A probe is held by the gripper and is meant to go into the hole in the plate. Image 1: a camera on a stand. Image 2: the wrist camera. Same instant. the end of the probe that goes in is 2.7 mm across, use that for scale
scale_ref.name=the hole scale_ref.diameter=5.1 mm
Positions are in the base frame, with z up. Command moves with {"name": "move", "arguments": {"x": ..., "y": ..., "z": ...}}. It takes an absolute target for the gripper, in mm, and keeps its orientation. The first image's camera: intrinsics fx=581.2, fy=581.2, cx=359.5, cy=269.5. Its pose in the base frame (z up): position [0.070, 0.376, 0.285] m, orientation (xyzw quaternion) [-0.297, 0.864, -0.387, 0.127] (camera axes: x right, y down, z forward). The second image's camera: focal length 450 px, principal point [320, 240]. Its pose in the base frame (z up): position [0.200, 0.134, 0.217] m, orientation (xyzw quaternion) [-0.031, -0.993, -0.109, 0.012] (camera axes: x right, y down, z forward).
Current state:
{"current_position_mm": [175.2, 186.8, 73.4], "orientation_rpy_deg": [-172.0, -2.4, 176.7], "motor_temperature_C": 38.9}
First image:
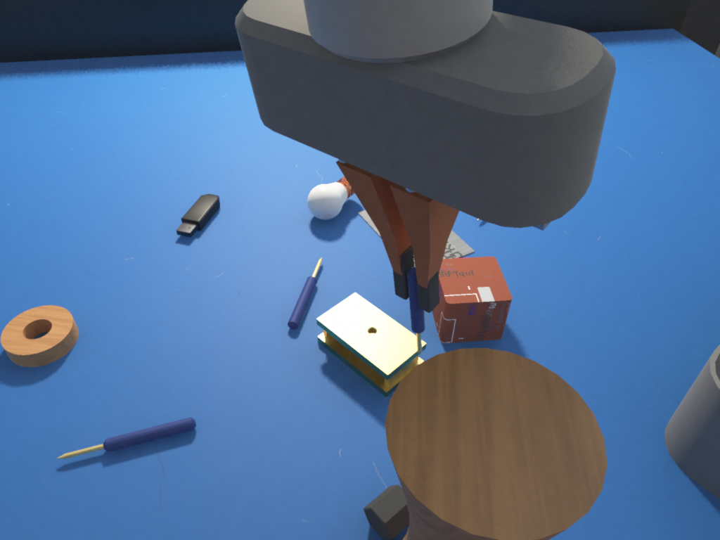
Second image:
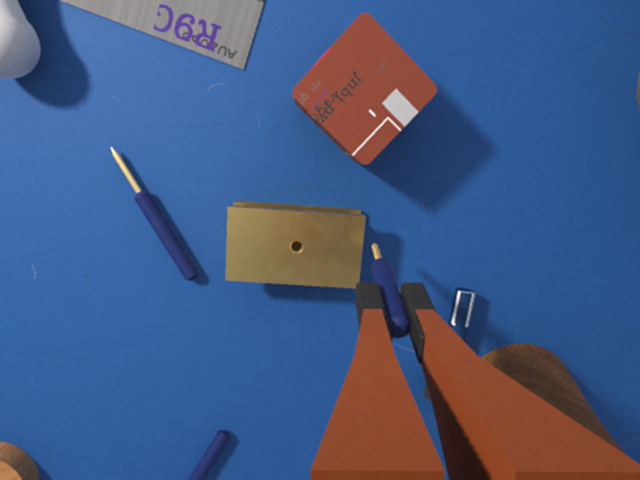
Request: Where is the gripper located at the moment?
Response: [175.2, 186.8, 73.4]
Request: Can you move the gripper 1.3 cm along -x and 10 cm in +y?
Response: {"name": "move", "arguments": {"x": 162.2, "y": 286.8, "z": 73.4}}
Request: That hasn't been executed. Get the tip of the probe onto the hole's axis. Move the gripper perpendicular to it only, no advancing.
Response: {"name": "move", "arguments": {"x": 209.6, "y": 186.8, "z": 73.4}}
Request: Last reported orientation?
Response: [-172.0, -2.4, 176.7]
